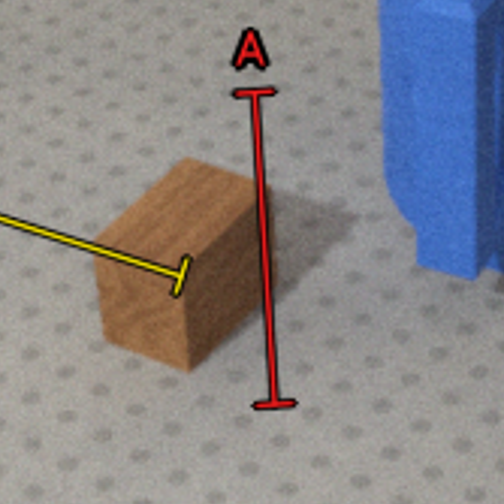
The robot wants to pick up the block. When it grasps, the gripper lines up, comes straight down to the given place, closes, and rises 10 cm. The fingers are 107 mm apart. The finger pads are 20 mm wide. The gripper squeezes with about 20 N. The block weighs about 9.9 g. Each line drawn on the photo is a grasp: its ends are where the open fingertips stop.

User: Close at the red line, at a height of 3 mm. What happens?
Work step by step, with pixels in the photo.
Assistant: Open fingertips: [254, 92] and [274, 404]
Way in: clear.
The fingers overlap it by 22 mm from their tips.
They meet a corner or a slope.
That's too steep for friction to hold.
Answer: It slips out as the fingers close.
